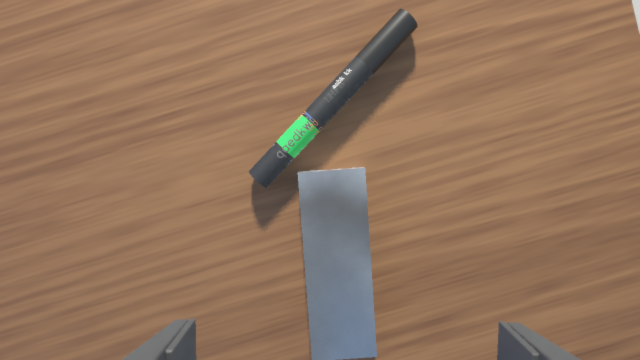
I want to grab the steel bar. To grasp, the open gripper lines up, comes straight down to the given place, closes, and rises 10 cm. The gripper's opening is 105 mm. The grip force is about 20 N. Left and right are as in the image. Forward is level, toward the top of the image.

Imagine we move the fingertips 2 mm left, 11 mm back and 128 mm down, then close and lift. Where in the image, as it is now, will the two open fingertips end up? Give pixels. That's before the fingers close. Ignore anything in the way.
[251, 264] and [408, 265]

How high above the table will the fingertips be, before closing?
6 mm

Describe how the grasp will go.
It's held firmly, and lifts cleanly.
